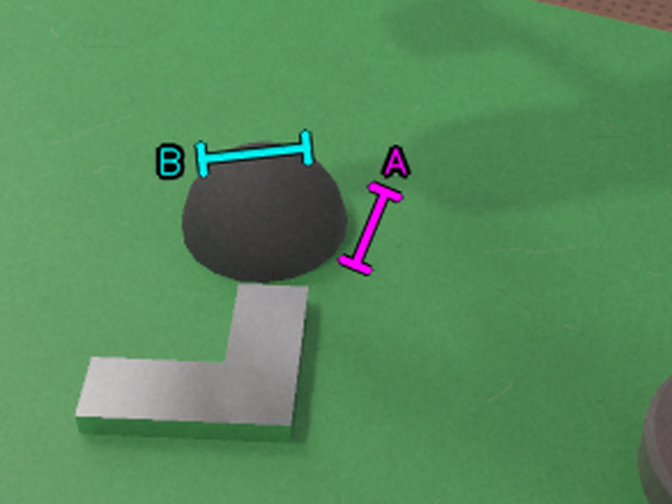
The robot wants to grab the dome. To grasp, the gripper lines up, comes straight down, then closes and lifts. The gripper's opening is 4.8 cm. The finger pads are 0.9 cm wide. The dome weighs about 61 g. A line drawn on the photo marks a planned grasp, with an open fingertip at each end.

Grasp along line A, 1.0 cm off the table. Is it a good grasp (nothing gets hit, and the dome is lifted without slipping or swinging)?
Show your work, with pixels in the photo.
Open fingertips: (355, 264) and (385, 192)
Way in: clear.
Between the pads: nothing. They close 0.9 cm to the side of it.
Answer: No.
